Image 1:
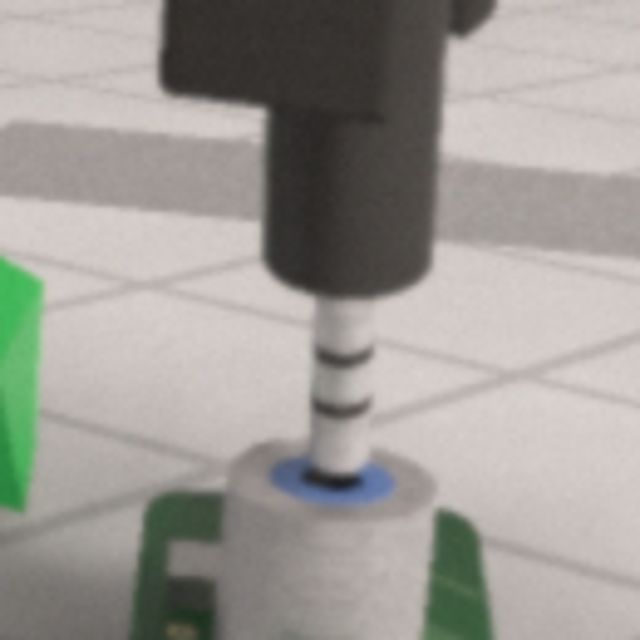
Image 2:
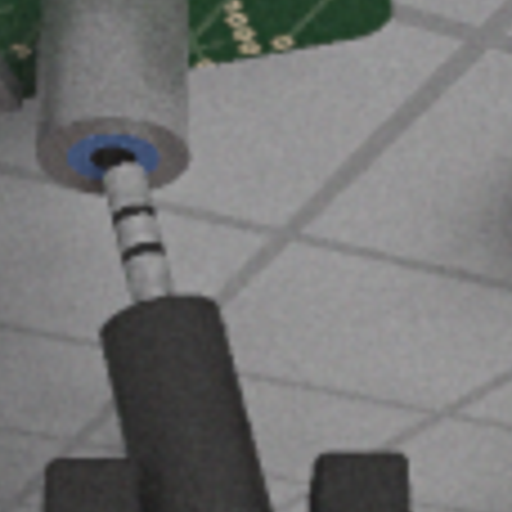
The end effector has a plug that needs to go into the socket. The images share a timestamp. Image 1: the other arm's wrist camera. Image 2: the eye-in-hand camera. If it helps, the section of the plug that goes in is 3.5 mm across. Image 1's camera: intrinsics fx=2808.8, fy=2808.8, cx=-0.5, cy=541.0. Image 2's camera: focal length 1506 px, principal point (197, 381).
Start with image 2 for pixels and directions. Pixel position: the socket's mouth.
(113, 157)
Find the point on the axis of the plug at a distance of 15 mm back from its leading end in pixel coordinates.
(162, 334)
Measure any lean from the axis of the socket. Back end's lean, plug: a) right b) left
a
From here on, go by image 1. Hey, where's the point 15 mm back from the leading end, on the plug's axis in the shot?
(347, 241)
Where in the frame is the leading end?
(337, 463)
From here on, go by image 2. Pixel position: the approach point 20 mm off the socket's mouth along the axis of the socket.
(112, 385)
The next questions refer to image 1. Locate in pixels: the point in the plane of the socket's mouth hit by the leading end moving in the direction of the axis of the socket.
(335, 485)
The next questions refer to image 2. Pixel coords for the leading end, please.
(122, 170)
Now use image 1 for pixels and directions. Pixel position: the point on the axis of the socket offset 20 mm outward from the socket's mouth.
(361, 155)
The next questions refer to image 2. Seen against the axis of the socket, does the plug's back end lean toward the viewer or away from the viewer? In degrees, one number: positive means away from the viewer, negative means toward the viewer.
-1
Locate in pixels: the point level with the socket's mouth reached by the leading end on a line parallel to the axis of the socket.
(122, 154)
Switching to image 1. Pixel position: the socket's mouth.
(331, 479)
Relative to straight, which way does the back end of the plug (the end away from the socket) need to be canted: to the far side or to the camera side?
Far side
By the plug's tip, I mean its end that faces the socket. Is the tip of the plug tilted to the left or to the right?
The tip is tilted to the right.
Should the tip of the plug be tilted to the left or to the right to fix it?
The tip should be tilted to the left.
